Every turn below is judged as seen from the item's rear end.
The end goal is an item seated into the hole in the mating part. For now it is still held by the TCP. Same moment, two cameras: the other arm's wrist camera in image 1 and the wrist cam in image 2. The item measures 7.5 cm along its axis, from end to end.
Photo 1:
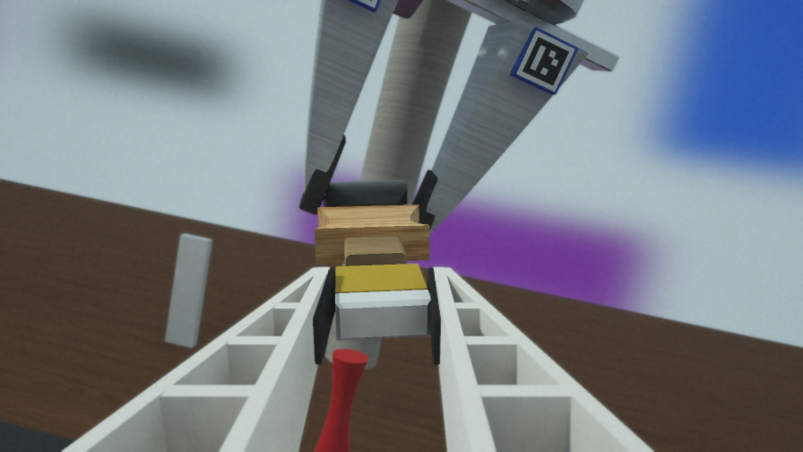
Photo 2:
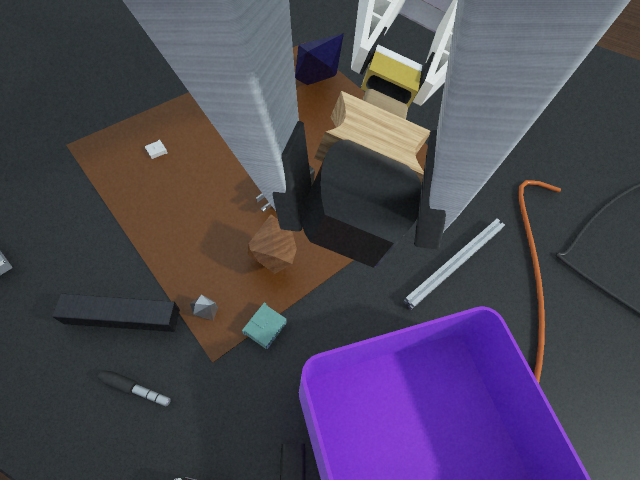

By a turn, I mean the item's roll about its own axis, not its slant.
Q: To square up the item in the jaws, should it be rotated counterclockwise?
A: Yes

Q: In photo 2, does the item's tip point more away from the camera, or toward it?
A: Away
